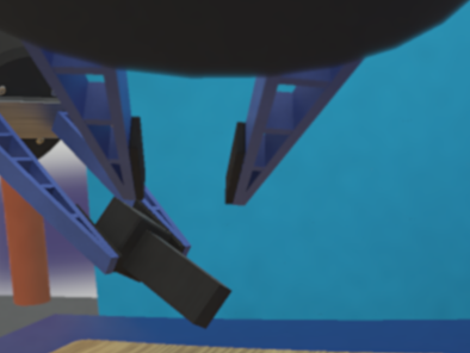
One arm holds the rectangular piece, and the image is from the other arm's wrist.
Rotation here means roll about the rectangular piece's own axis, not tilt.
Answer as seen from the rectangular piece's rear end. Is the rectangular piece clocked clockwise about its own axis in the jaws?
no

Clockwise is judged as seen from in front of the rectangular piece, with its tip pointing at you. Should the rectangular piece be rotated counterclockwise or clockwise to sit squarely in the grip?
counterclockwise

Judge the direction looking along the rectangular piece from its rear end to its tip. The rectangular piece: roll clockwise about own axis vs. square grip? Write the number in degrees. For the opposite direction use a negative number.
-27.5
